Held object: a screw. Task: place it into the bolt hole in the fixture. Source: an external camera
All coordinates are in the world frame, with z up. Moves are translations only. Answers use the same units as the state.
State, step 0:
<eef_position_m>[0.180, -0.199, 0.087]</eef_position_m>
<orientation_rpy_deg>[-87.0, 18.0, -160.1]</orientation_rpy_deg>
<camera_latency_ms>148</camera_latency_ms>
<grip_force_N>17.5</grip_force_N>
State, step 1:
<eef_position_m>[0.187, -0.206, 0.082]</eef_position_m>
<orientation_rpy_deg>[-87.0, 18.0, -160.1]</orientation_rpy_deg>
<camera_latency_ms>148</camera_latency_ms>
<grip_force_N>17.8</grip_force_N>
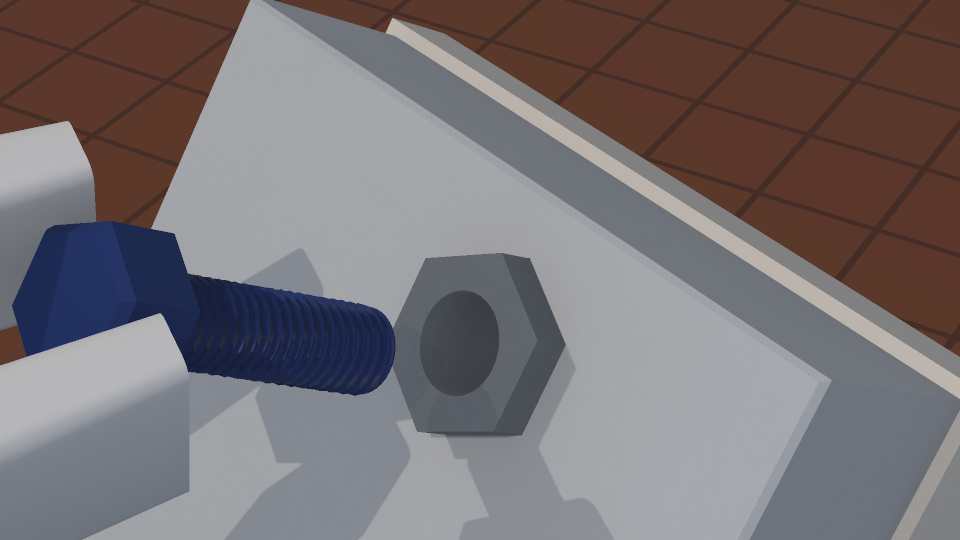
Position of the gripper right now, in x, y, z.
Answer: [0.187, -0.206, 0.082]

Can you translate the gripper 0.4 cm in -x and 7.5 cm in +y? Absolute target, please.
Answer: [0.183, -0.131, 0.082]

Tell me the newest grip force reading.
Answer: 17.8 N

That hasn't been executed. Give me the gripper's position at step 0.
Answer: [0.180, -0.199, 0.087]
